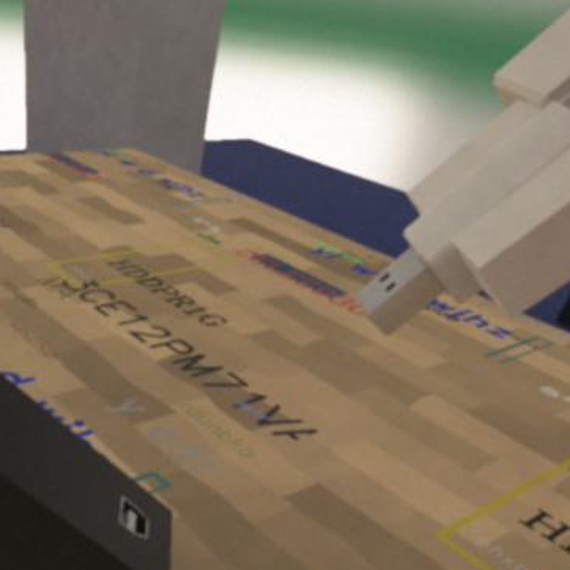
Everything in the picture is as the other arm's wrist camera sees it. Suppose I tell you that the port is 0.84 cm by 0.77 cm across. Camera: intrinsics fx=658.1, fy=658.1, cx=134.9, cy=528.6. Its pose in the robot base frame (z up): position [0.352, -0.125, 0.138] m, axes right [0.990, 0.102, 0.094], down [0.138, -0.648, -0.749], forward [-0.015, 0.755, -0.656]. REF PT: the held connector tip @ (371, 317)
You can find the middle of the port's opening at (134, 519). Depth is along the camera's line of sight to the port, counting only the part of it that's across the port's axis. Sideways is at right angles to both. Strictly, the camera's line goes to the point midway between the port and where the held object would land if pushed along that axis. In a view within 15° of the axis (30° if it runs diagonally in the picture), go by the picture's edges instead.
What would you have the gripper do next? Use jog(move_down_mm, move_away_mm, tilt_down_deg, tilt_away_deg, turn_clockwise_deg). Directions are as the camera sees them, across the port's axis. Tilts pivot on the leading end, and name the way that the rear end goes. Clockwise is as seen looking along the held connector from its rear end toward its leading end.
jog(2.9, -1.3, 1, 1, 7)

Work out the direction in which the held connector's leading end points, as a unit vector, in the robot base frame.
[-0.59, -0.01, -0.81]

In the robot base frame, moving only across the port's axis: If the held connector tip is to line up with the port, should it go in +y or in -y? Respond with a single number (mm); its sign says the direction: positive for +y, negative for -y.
-2
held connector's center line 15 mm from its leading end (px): (446, 256)
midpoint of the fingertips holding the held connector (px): (452, 249)
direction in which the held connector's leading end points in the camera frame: [-0.66, 0.53, 0.53]
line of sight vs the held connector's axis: 83.9°

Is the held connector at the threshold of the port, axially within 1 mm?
no
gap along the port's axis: 65 mm
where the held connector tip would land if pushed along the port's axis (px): (128, 507)
